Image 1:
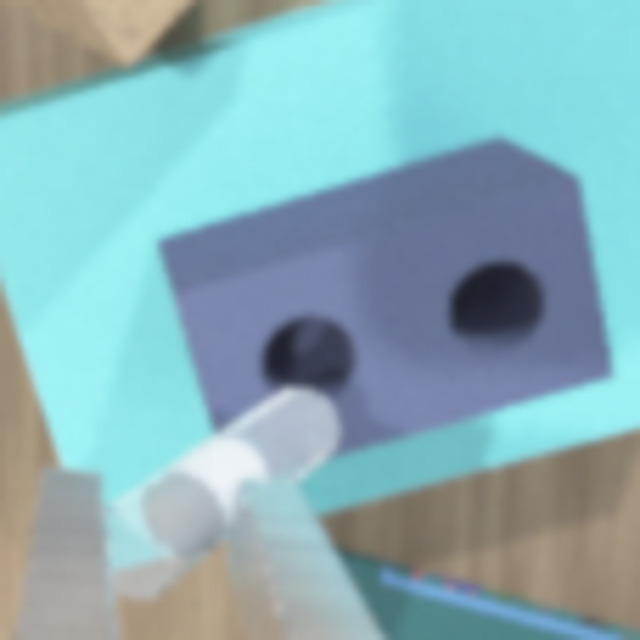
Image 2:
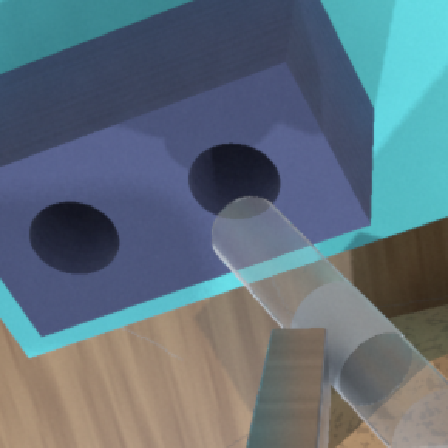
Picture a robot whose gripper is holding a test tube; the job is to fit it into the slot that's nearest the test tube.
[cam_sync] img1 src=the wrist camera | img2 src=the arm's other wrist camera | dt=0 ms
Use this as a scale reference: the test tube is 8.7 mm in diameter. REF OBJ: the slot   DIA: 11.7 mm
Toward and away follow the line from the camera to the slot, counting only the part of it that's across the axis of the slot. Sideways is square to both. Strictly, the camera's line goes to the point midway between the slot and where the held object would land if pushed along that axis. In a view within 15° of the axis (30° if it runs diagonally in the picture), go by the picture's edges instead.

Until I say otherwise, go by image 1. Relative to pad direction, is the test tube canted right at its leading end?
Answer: yes
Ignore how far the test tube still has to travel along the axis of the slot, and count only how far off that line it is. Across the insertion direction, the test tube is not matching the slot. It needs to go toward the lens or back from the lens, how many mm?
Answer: Toward the lens, 1 mm.
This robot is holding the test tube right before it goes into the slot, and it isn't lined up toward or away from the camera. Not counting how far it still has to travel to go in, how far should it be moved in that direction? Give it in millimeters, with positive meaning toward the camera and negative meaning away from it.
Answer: +1 mm
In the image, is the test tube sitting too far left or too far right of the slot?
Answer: Left
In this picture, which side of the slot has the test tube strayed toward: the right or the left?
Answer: It has strayed toward the left.
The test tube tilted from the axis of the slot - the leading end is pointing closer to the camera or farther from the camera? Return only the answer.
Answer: farther
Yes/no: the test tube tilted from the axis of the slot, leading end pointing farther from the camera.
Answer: yes
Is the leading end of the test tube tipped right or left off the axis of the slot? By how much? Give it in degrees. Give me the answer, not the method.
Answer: right, 26.6°
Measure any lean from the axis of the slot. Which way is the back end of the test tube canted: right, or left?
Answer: It's canted left.
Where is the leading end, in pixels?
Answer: (305, 423)
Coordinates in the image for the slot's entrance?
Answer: (308, 361)
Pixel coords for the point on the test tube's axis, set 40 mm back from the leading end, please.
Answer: (134, 550)
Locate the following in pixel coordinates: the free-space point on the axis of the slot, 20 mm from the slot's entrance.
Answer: (342, 421)
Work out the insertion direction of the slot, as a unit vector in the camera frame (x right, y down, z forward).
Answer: [-0.01, -0.34, 0.94]
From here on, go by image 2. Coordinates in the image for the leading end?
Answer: (241, 226)
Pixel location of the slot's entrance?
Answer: (234, 181)
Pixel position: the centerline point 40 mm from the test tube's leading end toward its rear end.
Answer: (426, 423)
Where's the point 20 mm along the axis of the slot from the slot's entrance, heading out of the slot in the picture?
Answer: (217, 279)
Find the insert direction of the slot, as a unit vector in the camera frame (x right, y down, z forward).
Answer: [-0.01, -0.51, 0.86]
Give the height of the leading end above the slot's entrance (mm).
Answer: 14 mm
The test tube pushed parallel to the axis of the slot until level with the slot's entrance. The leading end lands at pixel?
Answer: (252, 162)
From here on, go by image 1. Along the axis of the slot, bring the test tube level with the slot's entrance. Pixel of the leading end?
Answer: (284, 382)
